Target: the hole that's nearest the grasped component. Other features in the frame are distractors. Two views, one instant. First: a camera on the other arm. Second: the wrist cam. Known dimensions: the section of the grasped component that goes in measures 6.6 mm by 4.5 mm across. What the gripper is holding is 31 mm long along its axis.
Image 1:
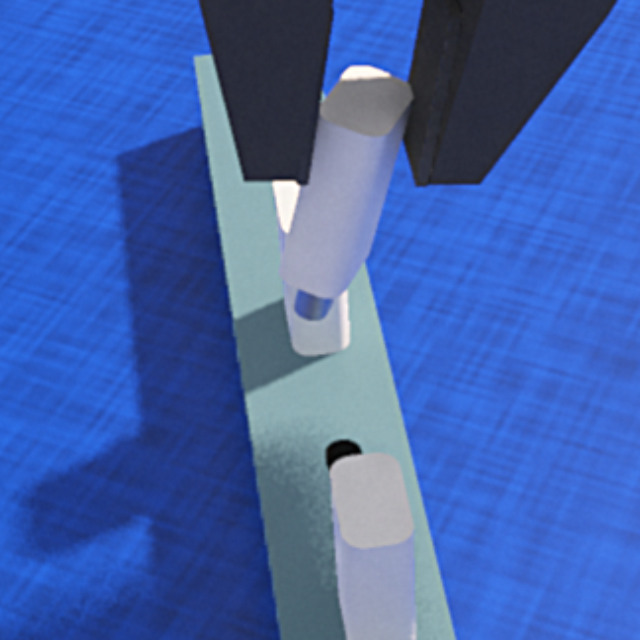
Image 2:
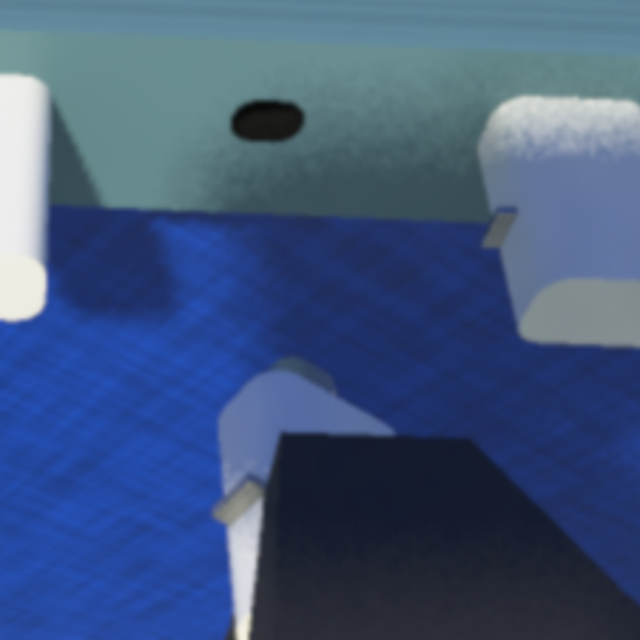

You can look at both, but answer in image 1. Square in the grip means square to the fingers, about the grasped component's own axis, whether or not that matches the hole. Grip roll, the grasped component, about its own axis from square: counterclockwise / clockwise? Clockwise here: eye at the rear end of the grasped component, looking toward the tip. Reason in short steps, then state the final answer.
Across its tip, its midline runs from [296, 300] to [328, 312]
Square in the fingers, that would run from [295, 305] to [329, 307]
So it's rolled about 29° clockwise
Answer: clockwise

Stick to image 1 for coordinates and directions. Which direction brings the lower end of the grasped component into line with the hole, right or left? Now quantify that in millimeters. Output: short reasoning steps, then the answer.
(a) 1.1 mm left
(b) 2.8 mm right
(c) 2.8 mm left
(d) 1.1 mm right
Tip at [312, 306], hole at [344, 457]
Gap along the axis ≈ 30.5 mm
Pushed straight in, it lands at [325, 466]
Its miss has a component of 19.8 px left
Scale that way ≈ 7.04 px/mm
Offset = 19.8 / 7.04 = 2.8 mm
Answer: b

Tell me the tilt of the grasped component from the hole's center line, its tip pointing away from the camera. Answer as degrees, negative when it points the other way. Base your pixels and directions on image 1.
-4

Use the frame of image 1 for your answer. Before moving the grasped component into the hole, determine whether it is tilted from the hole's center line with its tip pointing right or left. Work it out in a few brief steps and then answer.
Tip at [312, 306]
30 mm back along its center line: [365, 107]
If it were straight, that would be at [298, 113]
The difference has a component of 68.2 px right
At about 8.6 px/mm, that's 68.2 / 8.6 = 7.9 mm
Its rear end leans asin(7.9 / 30) = 15° that way, so its tip points left
Answer: left

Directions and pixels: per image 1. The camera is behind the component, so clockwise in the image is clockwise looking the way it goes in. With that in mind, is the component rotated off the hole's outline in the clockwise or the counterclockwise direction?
It's rotated off in the clockwise direction.

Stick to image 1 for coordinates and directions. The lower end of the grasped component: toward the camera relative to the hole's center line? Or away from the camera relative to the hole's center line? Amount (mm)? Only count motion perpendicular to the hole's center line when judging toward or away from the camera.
toward, 1.5 mm
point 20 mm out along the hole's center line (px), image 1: [337, 356]
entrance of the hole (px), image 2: [267, 121]
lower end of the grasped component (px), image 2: [298, 381]
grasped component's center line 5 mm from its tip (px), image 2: [304, 416]
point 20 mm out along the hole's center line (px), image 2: [282, 270]
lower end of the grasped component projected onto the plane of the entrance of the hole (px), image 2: [273, 144]
